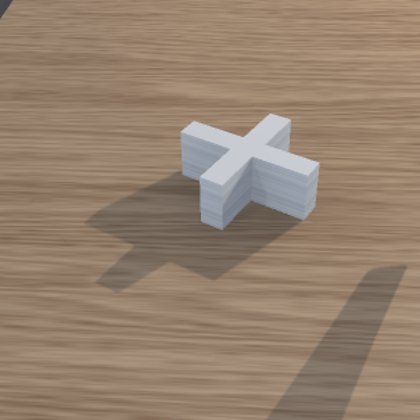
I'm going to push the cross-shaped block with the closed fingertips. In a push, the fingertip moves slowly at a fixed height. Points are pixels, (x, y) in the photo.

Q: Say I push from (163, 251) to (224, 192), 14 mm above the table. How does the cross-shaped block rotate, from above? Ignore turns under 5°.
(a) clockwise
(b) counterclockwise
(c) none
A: c
